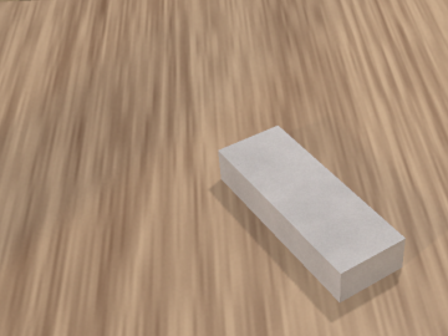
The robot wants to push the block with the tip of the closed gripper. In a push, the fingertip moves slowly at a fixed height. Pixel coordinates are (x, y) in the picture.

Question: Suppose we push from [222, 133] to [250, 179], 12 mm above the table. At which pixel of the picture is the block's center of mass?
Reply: [306, 206]

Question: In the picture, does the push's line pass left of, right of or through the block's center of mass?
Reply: Left of it

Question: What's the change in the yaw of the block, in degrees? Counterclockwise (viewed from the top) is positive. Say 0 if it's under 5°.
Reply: 8
